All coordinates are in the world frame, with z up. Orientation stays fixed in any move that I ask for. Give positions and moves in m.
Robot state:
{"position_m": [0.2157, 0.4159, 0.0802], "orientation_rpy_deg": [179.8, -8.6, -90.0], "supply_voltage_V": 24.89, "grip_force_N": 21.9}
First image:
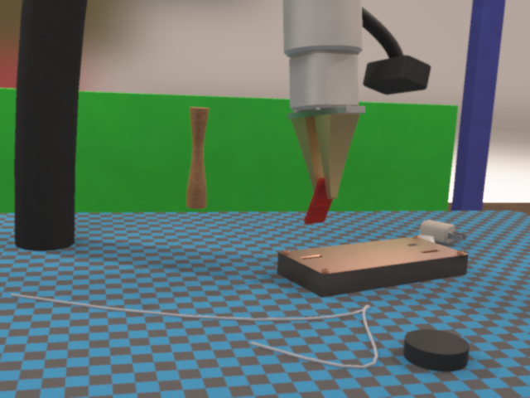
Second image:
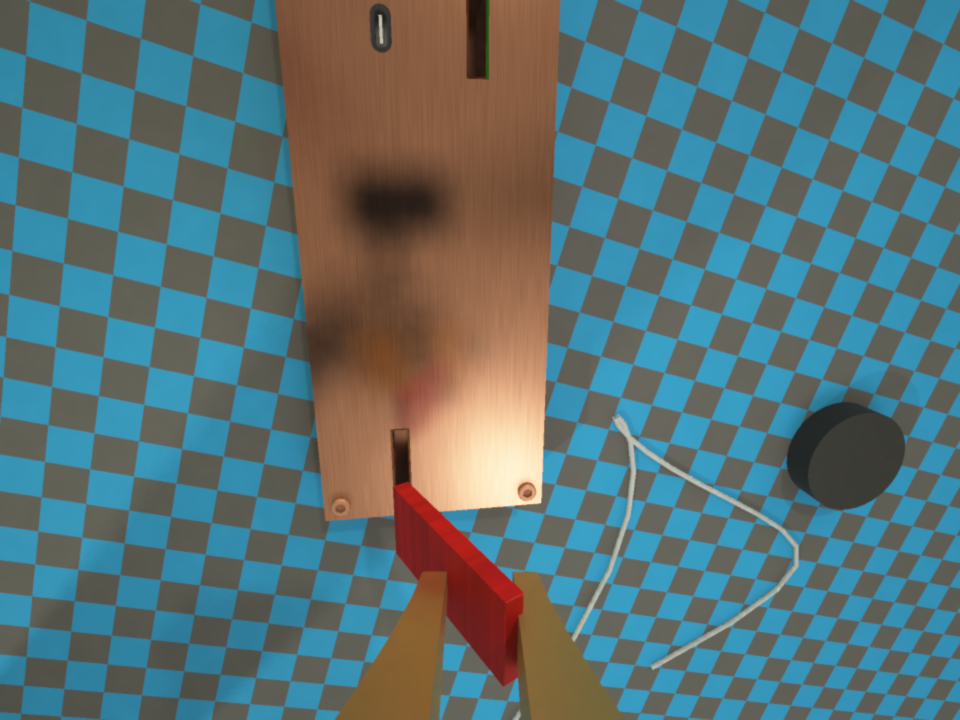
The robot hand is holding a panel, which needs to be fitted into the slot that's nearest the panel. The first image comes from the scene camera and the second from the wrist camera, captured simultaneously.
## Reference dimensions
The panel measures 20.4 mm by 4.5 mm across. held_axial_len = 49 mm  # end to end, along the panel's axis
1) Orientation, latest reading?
[179.8, -8.6, -90.0]
